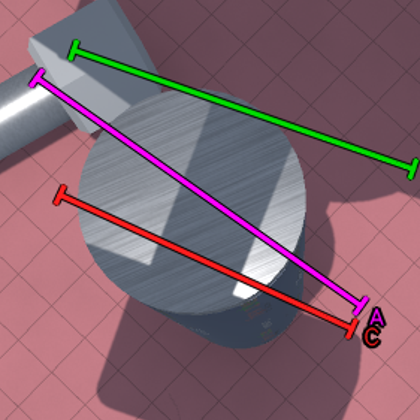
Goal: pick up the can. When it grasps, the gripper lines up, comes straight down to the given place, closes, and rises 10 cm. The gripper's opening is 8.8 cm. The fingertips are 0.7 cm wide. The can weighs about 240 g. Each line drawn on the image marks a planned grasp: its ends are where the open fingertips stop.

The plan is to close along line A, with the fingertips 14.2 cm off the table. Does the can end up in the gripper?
No
